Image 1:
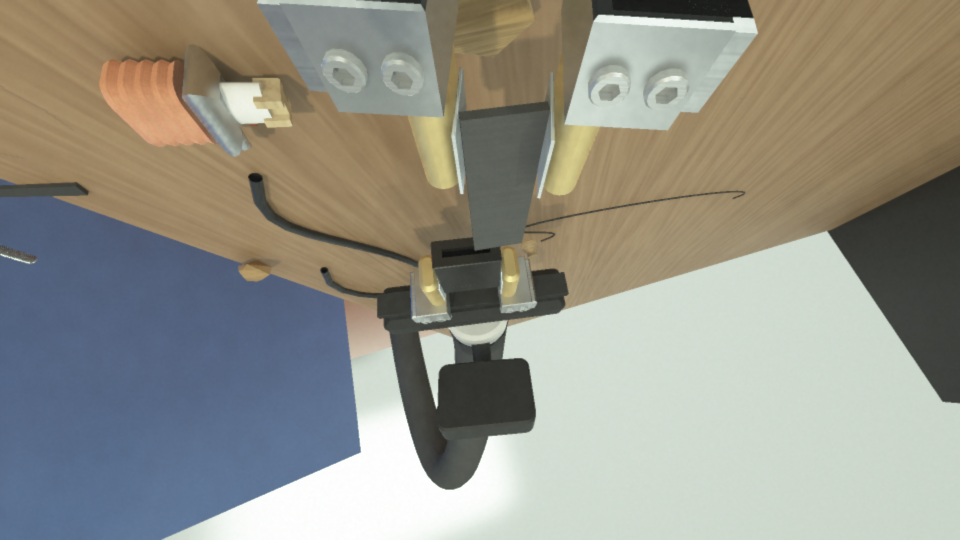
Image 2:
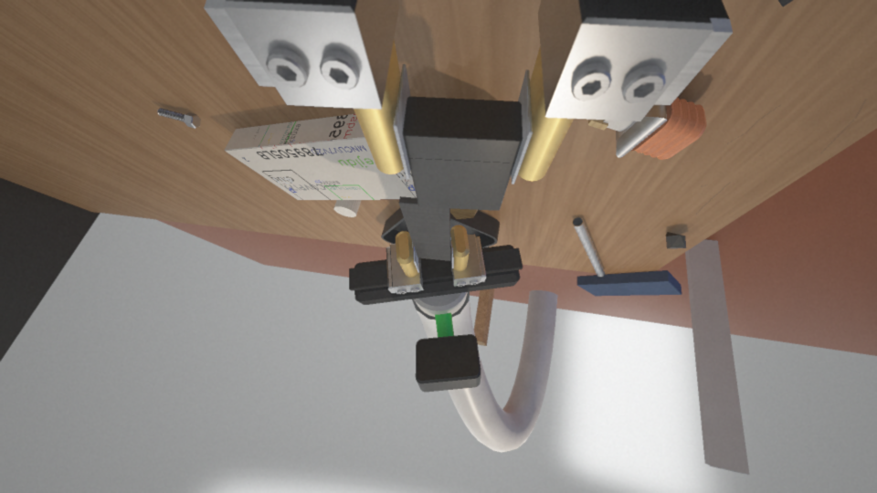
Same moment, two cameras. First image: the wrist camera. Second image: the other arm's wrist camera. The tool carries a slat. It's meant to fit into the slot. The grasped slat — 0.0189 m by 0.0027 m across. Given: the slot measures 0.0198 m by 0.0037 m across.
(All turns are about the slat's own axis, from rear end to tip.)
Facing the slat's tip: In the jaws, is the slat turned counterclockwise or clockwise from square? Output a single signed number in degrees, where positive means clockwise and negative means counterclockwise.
13.0

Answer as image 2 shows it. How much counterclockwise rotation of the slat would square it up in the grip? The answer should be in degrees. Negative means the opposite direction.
13.0

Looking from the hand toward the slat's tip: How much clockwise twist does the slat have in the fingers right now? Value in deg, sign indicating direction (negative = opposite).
-13.0
